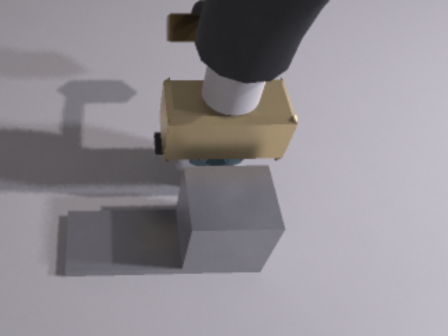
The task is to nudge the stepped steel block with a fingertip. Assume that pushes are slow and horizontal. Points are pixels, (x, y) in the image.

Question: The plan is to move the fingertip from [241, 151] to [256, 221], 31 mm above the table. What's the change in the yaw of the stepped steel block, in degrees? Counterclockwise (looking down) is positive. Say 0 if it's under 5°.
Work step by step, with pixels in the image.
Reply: In the image, it goes mostly down.
The center of mass is at [206, 224].
The push's line passes right of the center of mass.
Pushing down, right of the center of mass, turns it clockwise.
Answer: -21
